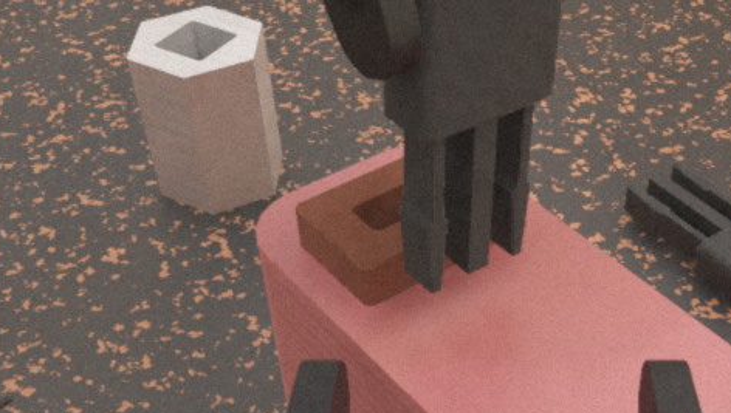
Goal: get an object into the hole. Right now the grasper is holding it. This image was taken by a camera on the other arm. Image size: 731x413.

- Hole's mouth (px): [412, 197]
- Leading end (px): [463, 260]
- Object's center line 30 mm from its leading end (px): [471, 68]
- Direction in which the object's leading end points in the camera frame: [-0.05, 0.72, 0.69]
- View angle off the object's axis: 52°
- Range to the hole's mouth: 16.6 cm

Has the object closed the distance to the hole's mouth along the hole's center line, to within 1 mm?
Yes
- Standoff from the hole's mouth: 1 mm
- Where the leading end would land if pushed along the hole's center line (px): [463, 264]
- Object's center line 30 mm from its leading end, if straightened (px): [462, 73]

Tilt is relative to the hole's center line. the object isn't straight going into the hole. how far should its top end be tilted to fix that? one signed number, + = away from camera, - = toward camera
-2°

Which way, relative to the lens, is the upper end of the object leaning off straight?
Away from the lens

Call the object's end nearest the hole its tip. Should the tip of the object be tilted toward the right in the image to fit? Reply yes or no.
yes

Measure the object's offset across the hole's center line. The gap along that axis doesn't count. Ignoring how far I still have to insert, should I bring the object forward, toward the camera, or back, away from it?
I should bring it back.

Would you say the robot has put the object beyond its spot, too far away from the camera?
No

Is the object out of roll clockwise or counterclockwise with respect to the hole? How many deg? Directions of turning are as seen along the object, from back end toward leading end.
0°

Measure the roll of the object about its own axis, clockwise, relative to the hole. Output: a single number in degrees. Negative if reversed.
0
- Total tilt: 3°
